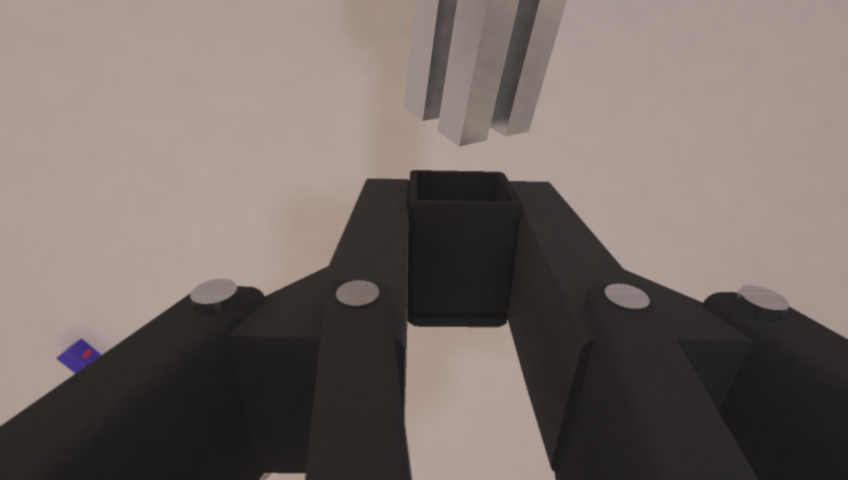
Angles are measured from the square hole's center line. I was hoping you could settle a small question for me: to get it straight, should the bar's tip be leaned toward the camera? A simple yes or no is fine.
Yes
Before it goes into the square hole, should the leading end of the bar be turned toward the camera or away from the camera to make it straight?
toward
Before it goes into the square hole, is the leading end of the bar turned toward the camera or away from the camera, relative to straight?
away
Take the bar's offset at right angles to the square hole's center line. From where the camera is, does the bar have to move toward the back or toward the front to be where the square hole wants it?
back
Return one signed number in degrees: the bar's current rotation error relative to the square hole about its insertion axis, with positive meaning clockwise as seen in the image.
-35
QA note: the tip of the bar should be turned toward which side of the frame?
Right
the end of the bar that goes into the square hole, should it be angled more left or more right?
right
